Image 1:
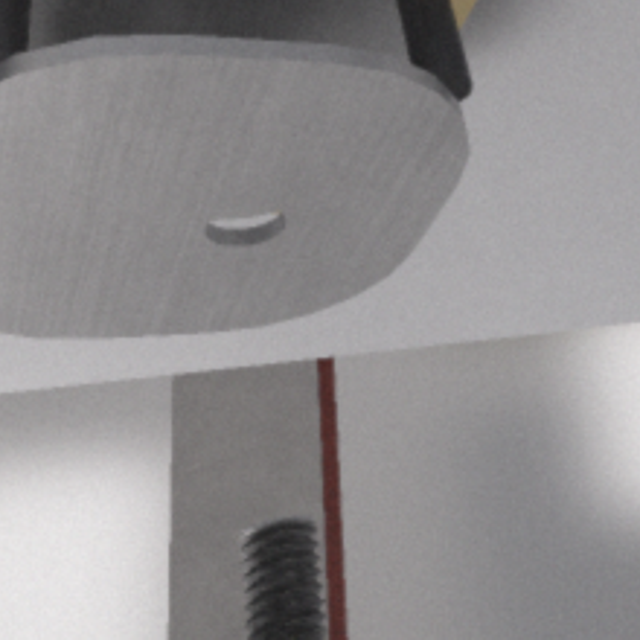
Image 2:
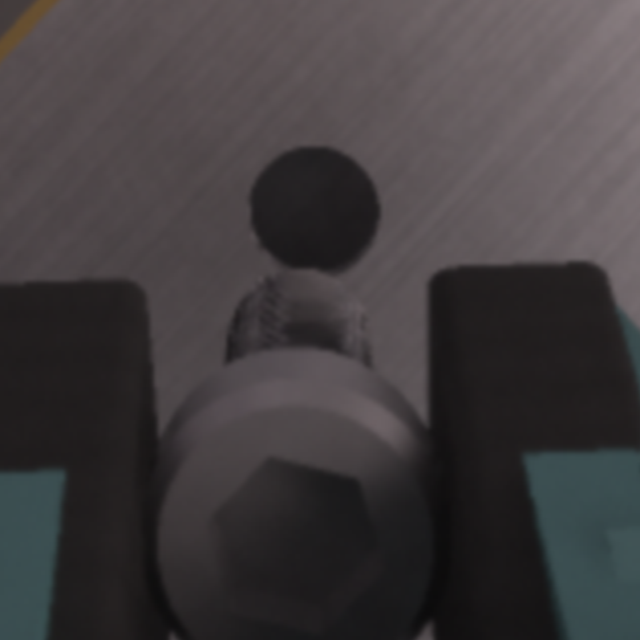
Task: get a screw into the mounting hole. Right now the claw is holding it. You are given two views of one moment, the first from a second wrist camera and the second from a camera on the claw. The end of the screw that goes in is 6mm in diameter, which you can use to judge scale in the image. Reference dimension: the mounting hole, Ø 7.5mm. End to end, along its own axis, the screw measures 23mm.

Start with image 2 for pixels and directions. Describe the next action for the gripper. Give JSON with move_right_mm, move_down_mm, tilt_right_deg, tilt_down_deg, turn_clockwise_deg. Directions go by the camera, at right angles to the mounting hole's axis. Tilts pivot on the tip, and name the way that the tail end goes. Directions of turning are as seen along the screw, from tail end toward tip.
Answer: {"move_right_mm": 0.7, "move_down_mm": -0.2, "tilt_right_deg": 0, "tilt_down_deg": 0, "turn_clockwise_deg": 0}
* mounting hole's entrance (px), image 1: [246, 226]
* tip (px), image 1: [277, 527]
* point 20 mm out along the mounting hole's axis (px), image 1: [264, 450]
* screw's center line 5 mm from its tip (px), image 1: [284, 601]
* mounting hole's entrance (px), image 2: [313, 212]
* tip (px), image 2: [299, 336]
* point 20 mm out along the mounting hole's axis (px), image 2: [315, 298]
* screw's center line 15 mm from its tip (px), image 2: [297, 453]
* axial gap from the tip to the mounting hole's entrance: 26 mm
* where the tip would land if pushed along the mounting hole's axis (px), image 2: [301, 215]
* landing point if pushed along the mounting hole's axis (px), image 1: [251, 223]
